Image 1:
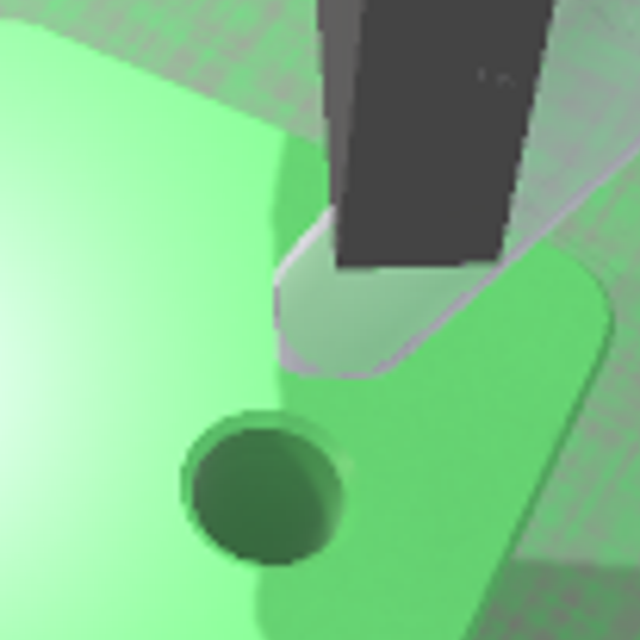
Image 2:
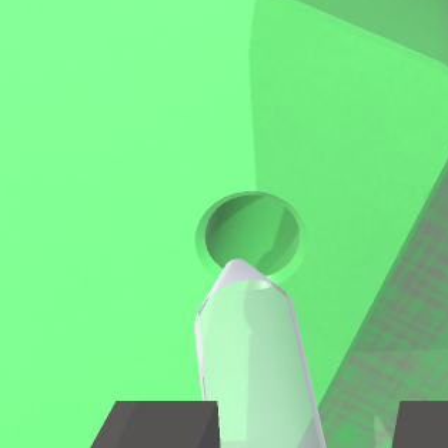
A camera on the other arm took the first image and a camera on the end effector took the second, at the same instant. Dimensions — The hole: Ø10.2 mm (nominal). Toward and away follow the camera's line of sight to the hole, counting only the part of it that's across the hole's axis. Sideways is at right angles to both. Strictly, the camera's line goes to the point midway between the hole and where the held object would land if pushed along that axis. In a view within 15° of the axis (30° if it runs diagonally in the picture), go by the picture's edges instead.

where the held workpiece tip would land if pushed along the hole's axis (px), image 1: [267, 439]
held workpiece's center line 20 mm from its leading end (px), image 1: [429, 222]

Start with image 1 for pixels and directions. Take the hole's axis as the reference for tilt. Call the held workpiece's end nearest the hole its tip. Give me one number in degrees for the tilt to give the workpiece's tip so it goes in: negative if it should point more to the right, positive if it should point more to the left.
-13°
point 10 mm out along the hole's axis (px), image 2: [240, 291]
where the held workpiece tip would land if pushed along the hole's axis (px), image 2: [249, 210]

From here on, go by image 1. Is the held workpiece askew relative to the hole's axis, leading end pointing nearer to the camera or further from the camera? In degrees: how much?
2 degrees further

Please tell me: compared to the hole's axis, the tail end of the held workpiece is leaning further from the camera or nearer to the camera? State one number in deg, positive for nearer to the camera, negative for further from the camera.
2
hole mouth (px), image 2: [251, 241]

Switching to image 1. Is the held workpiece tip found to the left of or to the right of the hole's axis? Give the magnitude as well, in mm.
1.2 mm left
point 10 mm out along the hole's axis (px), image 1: [293, 423]
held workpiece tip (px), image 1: [295, 357]
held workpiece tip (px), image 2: [236, 268]
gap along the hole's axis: 11.8 mm

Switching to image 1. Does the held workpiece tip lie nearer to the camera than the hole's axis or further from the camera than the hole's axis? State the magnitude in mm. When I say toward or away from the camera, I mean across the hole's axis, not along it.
3.5 mm further

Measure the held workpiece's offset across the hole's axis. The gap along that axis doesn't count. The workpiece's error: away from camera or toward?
Away from the camera.
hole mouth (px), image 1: [270, 489]
